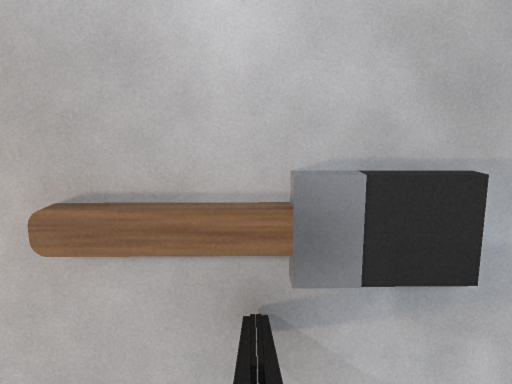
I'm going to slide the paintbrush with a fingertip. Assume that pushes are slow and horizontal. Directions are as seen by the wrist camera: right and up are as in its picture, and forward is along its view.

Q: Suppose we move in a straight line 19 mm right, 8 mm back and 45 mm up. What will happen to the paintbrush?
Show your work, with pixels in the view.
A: The push goes from (255, 326) to (304, 216).
In the view, it goes mostly up.
The center of mass is at (296, 228).
The push's line passes through the center of mass.
Pushing up, through the center of mass, slides it with almost no turn.
Answer: It slides along with almost no turn.
